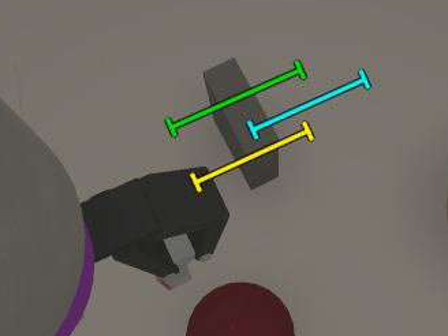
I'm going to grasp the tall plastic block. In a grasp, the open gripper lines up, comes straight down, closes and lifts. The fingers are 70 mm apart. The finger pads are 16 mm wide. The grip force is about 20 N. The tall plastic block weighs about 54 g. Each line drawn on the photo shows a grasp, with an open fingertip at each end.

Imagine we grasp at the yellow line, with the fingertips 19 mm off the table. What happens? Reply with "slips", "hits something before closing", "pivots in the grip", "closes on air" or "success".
success
